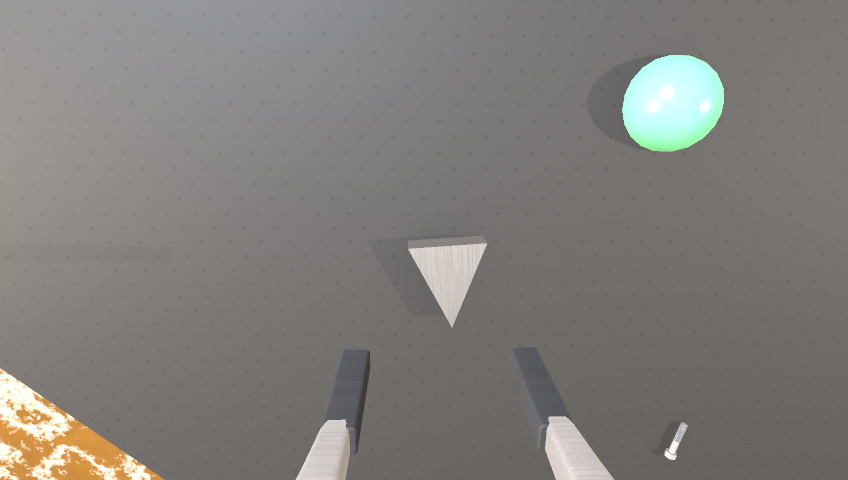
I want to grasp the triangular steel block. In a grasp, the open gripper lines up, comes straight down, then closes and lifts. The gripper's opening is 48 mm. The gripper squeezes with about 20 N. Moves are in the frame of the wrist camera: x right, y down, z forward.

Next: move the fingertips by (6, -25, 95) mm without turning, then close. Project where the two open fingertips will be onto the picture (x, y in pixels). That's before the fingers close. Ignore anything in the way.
(400, 269) and (487, 268)

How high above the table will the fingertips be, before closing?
8 mm

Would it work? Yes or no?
Yes

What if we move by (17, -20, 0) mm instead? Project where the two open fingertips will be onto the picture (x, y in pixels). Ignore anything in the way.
(418, 302) and (556, 301)

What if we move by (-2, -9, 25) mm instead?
(371, 321) and (491, 320)
